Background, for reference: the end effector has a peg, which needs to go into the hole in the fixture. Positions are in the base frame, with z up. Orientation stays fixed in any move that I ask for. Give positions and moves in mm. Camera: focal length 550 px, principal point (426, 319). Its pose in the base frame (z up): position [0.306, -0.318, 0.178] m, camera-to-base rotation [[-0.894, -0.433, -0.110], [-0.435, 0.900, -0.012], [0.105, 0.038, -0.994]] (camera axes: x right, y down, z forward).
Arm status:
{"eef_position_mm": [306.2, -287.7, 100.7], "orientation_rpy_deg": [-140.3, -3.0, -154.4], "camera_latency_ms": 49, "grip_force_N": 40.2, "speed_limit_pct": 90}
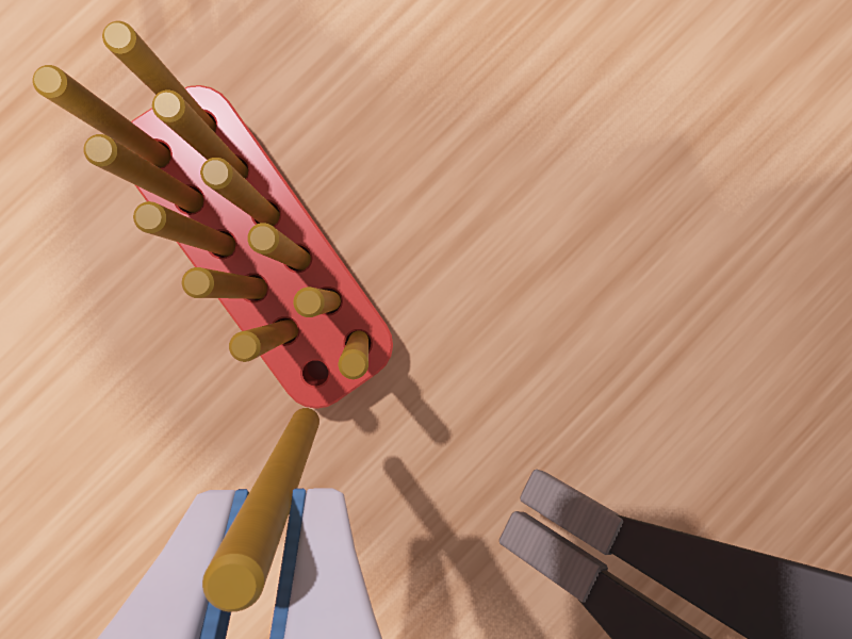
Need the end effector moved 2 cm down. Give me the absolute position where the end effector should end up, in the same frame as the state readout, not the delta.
[306.2, -287.7, 80.7]
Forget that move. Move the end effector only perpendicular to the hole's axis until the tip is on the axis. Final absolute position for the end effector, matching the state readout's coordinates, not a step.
[309.9, -291.1, 100.7]
